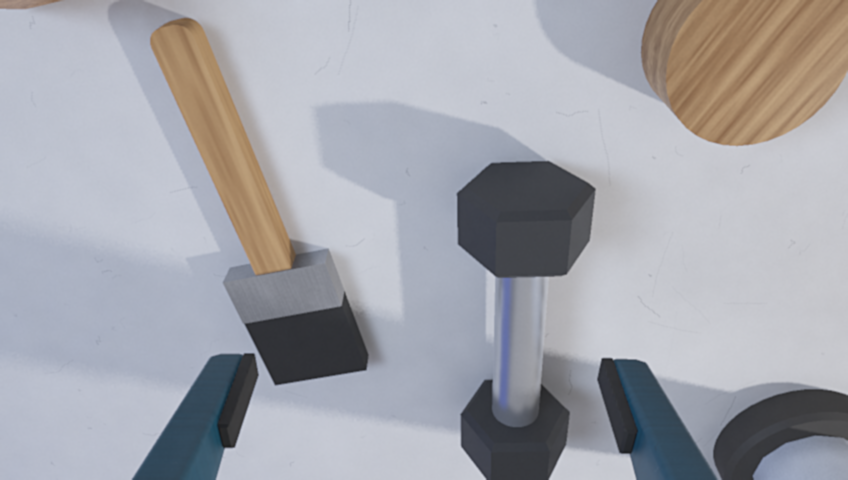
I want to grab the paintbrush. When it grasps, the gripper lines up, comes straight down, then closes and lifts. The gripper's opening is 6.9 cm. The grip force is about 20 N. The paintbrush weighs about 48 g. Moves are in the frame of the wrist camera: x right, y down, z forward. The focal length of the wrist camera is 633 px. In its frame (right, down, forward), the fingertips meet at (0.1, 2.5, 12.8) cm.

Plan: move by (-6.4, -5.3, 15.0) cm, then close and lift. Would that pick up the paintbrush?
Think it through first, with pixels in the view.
Open fingertips: (201, 175) and (358, 177)
Their height above the table: 0.9 cm
Way in: clear.
The fingers overlap it by 0.3 cm from their tips.
Width at the pads: 1.7 cm
Once gripped, the pads press on it head-on.
Weight: about 48 g
Center of mass: (275, 263), 5.0 cm horizontally from the middle of where it's gripped
The pads can hold that.
Answer: Yes.

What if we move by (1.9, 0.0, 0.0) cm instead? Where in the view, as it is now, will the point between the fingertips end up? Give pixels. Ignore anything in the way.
(523, 365)
